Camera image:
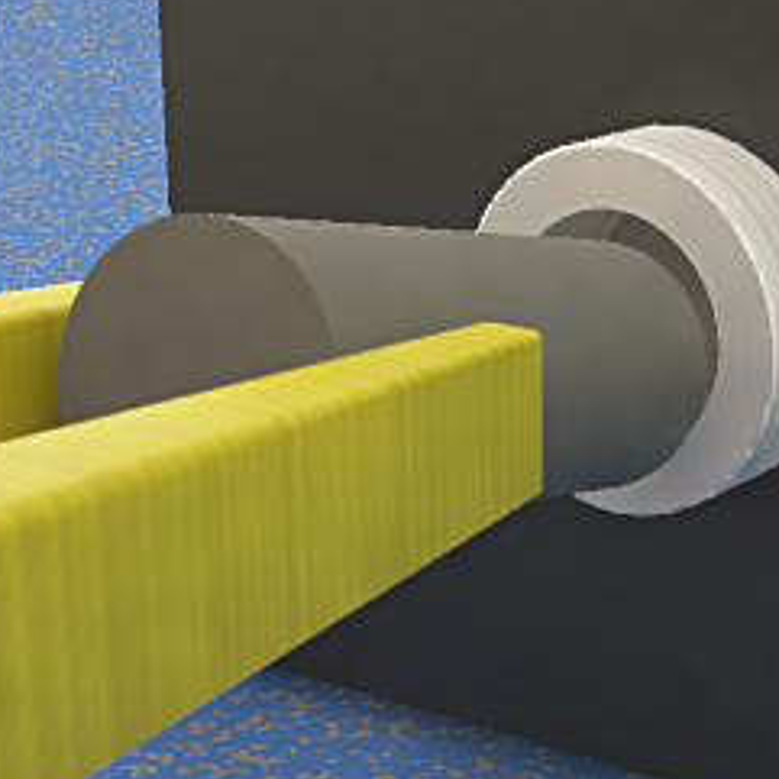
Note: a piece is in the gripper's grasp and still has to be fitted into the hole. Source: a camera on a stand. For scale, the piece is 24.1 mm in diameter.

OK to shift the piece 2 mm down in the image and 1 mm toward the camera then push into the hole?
Not yet. That move goes the wrong way. Tilt the piece's tail end 8° down in the image and 13° away from the camera, pivoting on its leading end. Shift the piece 2 mm up in the image and 1 mm toward the camera. Then guide it straight in.
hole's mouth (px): [612, 332]
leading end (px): [592, 365]
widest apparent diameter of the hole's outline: 251 px
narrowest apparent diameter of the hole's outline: 199 px
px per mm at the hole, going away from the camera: 8.2
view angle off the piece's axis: 26°
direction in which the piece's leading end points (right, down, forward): [0.39, -0.07, 0.92]
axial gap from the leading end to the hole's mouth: 3 mm
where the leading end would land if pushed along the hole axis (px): [612, 358]
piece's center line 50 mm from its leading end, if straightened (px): [233, 497]
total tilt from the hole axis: 15°
